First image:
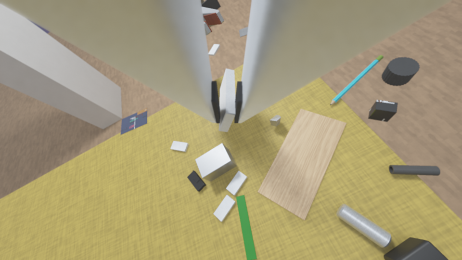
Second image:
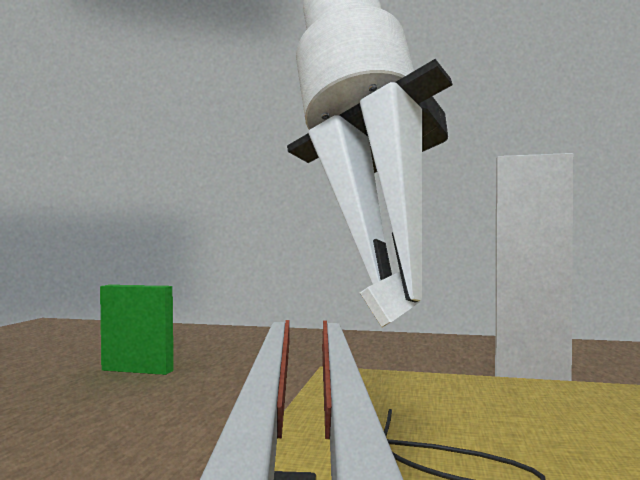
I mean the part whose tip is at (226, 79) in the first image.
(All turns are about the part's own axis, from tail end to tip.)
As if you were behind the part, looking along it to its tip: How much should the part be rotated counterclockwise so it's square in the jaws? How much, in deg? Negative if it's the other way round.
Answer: 14
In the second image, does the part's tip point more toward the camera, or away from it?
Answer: Toward
